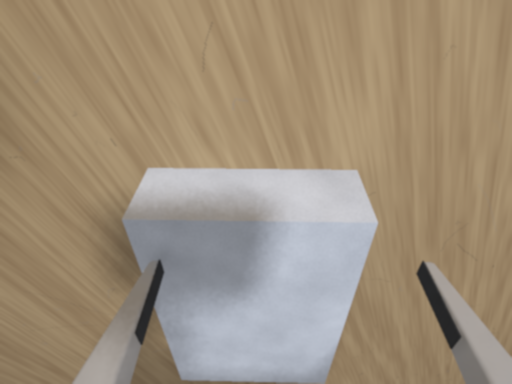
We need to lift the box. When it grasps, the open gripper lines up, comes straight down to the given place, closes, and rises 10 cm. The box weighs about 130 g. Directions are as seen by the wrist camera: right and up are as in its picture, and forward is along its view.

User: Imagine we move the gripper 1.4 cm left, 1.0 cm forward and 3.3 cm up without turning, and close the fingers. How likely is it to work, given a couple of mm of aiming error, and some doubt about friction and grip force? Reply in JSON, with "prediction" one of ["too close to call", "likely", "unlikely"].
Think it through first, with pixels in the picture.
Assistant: Open fingertips: [137, 188] and [375, 188]
Their height above the table: 1.1 cm
Way in: clear.
The fingers overlap it by 2.4 cm from their tips.
Width at the pads: 9.7 cm
Once gripped, the pads press on it head-on.
Weight: about 130 g
Center of mass: [252, 295], 7.5 cm horizontally from the middle of where it's gripped
The pads can hold that.
Answer: {"prediction": "likely"}

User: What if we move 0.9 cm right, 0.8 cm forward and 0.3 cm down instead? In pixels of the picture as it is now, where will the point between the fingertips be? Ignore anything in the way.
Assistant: [307, 268]

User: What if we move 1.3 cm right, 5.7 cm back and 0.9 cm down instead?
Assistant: [370, 360]
